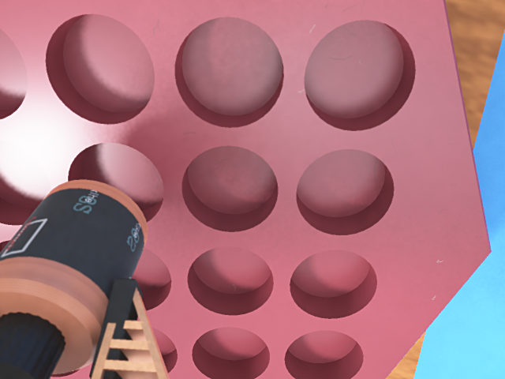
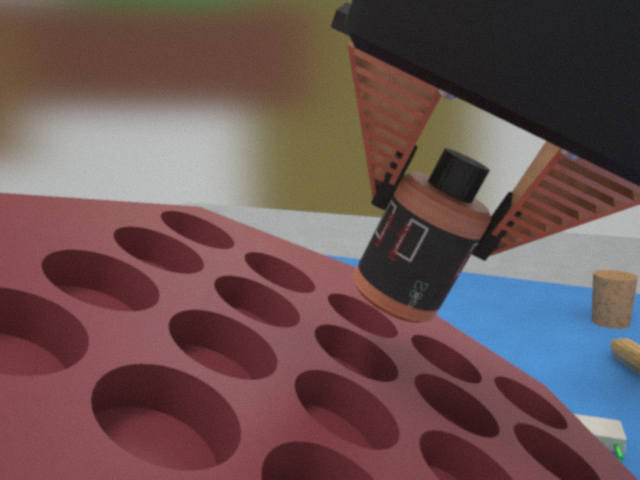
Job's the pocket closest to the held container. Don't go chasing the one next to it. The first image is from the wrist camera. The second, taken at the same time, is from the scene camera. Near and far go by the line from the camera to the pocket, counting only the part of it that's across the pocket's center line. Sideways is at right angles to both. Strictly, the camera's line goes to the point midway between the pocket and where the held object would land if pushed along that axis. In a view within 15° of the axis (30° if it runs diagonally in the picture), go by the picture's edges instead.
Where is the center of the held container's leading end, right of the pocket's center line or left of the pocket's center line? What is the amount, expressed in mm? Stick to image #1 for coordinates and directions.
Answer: Right, 1.1 mm
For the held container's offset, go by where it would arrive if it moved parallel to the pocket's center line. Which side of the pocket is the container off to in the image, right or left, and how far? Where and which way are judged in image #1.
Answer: Right, 1.1 mm
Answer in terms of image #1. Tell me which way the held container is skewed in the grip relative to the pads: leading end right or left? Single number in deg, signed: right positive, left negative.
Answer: 1
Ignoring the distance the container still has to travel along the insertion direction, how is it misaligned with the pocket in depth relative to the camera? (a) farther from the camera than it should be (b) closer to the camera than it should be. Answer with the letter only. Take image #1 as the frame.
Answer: b
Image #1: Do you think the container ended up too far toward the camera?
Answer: Yes
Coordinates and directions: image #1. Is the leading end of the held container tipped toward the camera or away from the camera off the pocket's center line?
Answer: Toward
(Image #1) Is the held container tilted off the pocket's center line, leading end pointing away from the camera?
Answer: No
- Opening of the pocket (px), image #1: [116, 187]
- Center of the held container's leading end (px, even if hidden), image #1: [97, 220]
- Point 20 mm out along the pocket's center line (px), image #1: [97, 215]
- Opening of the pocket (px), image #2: [356, 351]
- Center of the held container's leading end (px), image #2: [391, 298]
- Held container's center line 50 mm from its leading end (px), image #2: [458, 174]
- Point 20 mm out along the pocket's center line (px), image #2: [381, 306]
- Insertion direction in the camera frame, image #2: [-0.44, 0.87, 0.24]
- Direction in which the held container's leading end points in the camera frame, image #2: [-0.40, 0.85, 0.34]
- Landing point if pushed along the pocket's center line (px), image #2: [361, 353]
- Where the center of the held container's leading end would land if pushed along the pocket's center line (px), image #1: [120, 186]
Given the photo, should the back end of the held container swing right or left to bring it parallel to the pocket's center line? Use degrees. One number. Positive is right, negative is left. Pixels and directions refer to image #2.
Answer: 1
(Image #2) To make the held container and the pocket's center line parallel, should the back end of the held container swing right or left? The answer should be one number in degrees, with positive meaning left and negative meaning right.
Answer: -1
